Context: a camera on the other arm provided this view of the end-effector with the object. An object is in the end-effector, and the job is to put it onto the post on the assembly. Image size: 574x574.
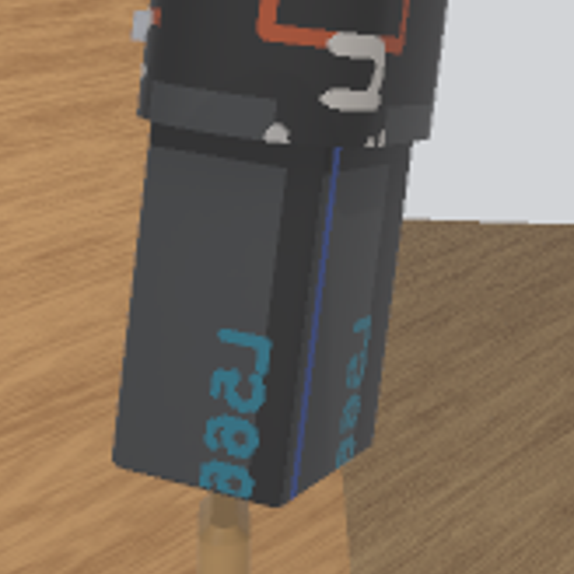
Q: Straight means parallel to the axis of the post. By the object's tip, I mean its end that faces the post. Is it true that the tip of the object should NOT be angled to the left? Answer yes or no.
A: yes
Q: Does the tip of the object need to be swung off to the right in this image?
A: Yes.
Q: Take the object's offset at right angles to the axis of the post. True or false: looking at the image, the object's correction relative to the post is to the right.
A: False
